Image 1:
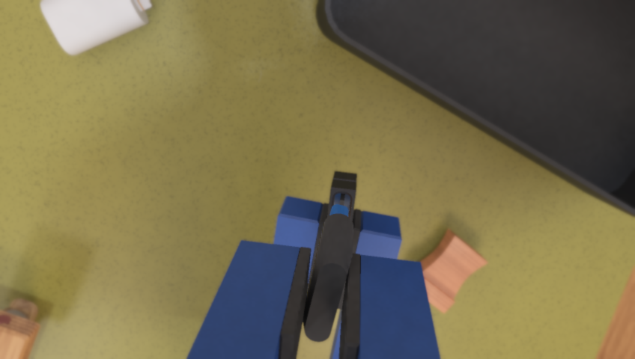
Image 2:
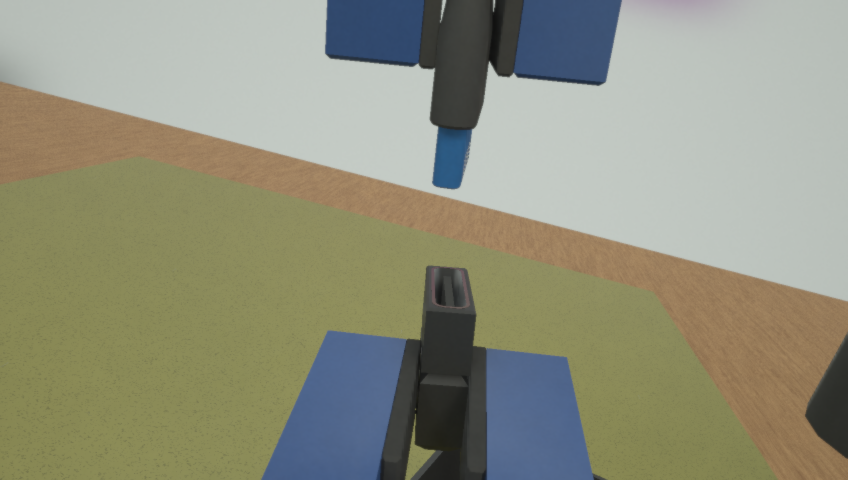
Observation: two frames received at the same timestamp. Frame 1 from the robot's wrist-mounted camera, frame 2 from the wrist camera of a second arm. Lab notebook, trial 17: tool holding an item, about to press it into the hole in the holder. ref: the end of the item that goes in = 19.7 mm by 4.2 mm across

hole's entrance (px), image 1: (338, 227)
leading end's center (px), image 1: (332, 239)
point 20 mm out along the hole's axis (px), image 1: (335, 252)
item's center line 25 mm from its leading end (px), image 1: (325, 297)
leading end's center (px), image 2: (451, 170)
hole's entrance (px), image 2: (449, 285)
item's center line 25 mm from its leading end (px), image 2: (470, 5)
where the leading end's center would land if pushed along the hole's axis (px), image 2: (441, 280)
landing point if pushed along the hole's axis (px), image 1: (335, 217)
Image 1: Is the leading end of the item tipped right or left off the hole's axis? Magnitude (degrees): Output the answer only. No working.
left, 1°
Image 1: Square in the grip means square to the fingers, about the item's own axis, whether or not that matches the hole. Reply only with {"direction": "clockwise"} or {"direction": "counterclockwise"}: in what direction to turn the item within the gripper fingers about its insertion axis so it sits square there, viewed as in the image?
{"direction": "counterclockwise"}
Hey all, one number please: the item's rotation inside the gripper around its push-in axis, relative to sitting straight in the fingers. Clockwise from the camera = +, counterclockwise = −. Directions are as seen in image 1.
7°
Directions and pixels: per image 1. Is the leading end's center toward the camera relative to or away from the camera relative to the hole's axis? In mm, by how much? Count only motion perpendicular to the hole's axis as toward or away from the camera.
toward, 3 mm
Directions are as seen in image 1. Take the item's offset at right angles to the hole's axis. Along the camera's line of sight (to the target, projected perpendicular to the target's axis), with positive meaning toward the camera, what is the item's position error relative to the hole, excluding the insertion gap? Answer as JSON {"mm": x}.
{"mm": 3}
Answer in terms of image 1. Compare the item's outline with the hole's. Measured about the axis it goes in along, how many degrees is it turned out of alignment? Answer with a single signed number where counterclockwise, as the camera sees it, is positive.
-7 degrees
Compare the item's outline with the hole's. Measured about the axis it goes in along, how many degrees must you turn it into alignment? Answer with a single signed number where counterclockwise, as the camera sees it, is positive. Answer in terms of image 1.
+7 degrees
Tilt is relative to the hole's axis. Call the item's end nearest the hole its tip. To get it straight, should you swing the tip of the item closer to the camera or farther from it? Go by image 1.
farther
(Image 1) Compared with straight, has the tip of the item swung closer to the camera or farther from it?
closer
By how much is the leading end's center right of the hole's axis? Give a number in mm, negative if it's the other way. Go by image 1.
-1
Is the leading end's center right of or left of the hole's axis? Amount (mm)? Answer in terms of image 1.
left, 1 mm
